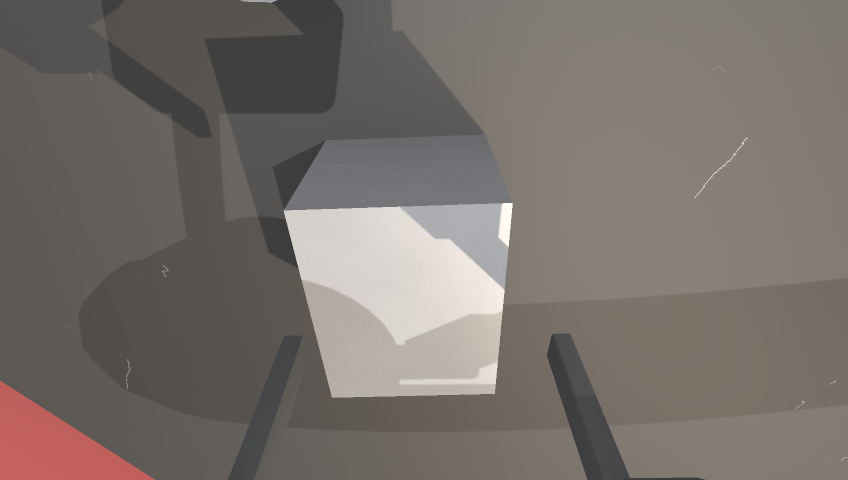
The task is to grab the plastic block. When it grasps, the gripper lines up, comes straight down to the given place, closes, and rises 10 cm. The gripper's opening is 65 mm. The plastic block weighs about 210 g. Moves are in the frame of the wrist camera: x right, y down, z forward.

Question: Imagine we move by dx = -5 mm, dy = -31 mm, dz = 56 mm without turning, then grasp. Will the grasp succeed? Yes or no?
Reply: Yes
